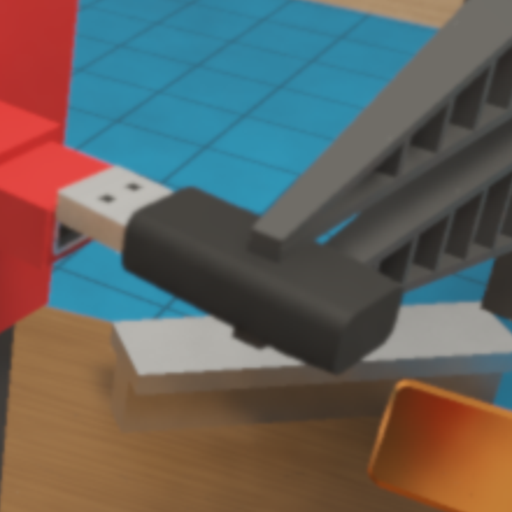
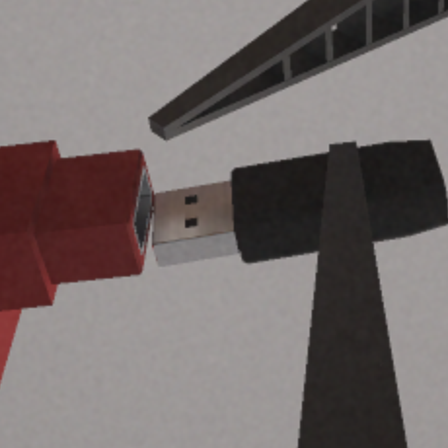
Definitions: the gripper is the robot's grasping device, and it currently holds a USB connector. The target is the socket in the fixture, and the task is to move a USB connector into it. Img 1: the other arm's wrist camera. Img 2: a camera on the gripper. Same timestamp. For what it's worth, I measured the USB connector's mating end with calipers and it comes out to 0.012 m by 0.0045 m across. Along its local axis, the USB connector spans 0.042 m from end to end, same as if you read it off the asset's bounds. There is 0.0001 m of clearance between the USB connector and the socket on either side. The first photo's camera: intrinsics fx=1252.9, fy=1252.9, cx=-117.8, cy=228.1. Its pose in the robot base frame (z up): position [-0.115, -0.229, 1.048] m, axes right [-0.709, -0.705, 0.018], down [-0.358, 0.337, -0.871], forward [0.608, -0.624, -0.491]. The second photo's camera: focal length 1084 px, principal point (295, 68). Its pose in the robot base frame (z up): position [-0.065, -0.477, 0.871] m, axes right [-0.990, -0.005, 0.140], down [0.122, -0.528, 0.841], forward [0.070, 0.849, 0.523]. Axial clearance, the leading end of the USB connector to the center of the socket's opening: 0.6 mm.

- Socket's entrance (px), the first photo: (85, 220)
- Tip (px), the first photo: (85, 191)
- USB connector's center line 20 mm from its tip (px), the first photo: (208, 251)
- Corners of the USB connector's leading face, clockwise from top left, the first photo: (56, 190), (116, 164), (113, 193), (53, 220)
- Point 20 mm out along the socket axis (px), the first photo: (211, 275)
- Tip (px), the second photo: (155, 229)
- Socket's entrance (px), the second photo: (142, 209)
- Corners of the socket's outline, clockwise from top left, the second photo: (144, 170), (151, 195), (141, 251), (134, 224)
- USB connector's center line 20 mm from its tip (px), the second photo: (290, 206)
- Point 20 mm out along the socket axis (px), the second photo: (281, 193)
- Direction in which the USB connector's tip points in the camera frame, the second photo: [-0.99, 0.17, 0.00]
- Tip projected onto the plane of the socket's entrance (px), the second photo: (151, 230)
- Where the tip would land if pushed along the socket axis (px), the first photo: (82, 190)

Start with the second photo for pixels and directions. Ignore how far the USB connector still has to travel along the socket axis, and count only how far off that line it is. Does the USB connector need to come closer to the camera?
Yes.

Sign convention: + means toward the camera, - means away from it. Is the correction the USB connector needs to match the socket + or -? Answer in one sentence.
The correction is +.

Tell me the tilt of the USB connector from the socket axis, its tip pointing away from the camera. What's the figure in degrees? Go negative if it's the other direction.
-3

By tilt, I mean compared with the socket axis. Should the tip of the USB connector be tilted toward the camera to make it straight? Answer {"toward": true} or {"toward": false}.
{"toward": false}

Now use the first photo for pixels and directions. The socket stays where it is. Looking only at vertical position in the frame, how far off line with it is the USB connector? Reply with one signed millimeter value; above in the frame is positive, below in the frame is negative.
+3.5 mm
